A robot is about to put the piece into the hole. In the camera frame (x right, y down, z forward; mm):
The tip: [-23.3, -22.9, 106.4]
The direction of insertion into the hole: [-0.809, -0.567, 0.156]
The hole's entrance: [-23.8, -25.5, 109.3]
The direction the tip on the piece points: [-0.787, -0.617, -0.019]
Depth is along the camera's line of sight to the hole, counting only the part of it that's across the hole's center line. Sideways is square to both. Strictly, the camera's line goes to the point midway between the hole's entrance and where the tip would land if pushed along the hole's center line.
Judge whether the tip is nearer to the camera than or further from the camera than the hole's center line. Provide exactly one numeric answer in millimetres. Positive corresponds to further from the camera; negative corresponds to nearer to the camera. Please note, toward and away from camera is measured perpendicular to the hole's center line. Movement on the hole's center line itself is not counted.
-3
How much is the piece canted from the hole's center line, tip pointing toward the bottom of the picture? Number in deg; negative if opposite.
-4
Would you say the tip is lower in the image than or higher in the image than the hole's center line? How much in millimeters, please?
lower, 2 mm
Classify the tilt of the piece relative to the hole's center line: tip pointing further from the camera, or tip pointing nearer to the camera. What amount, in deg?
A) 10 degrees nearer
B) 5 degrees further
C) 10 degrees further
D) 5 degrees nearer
A
